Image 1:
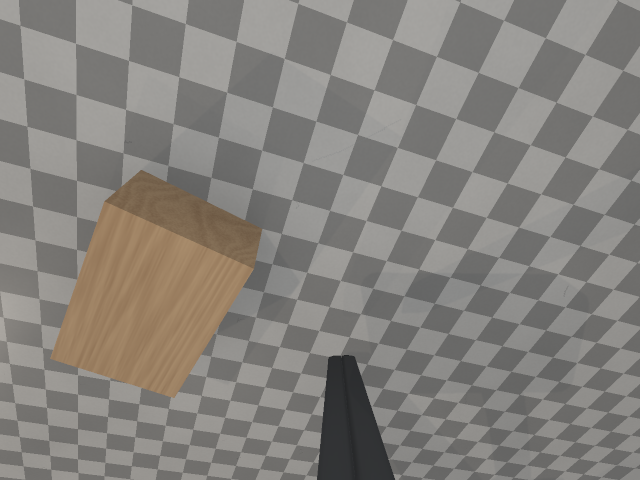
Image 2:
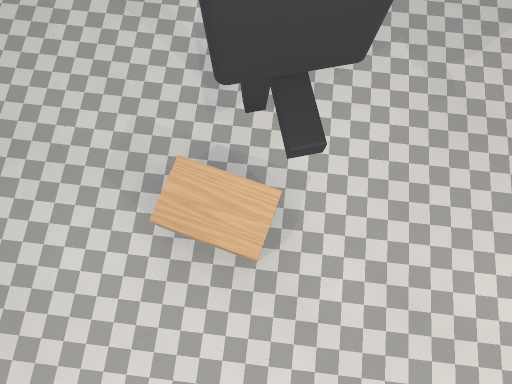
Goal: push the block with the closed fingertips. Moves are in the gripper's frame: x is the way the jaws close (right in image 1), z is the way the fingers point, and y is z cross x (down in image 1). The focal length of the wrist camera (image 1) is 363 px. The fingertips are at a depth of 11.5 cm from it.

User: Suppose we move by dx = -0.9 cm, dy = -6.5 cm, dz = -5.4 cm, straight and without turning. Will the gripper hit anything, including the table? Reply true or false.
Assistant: false

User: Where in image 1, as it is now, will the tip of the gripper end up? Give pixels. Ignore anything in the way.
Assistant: (320, 344)

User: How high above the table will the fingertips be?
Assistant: 6.7 cm
